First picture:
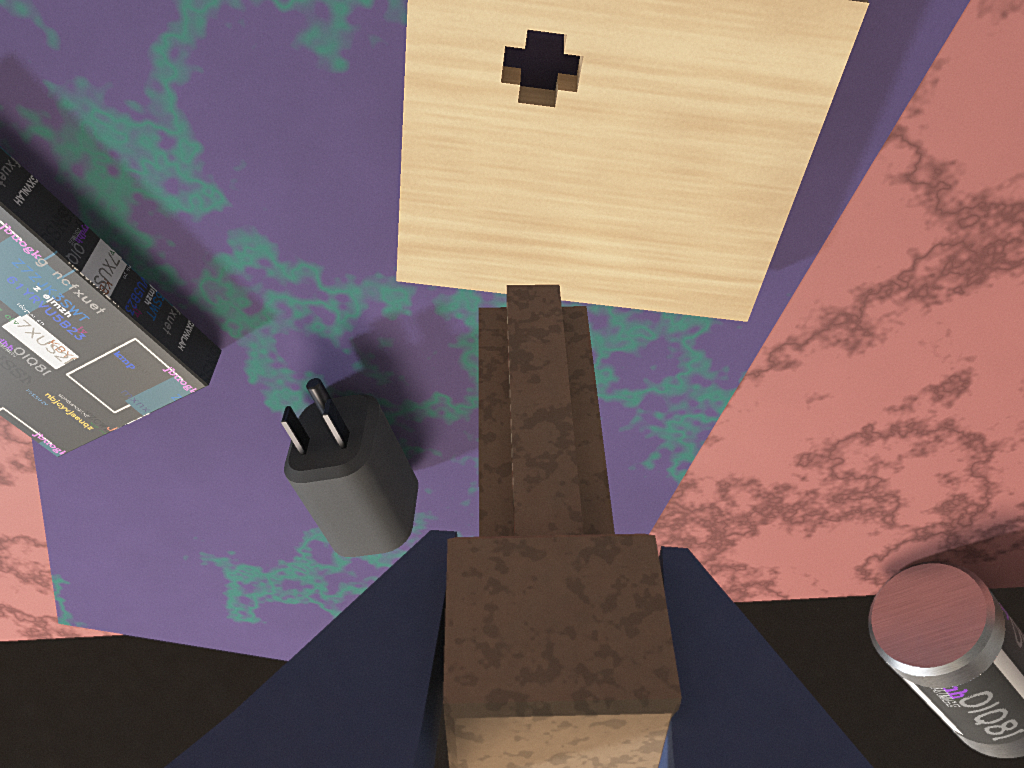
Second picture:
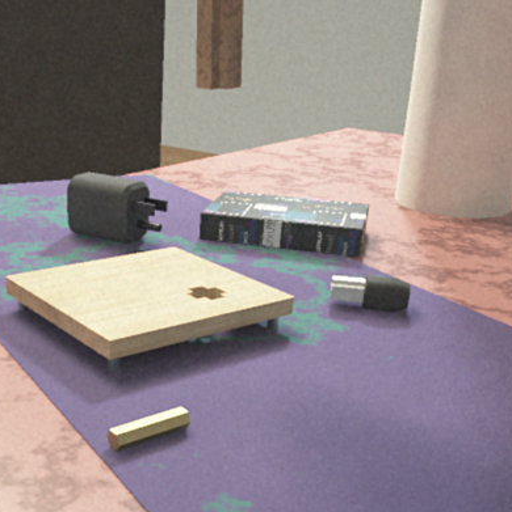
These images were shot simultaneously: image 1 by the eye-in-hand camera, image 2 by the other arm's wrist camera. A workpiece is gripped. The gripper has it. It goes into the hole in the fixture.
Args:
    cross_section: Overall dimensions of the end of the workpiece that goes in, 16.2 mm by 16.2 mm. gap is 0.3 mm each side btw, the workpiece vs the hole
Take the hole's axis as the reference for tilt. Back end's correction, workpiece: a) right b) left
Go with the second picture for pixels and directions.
a

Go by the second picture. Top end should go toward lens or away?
away

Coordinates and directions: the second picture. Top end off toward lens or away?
toward
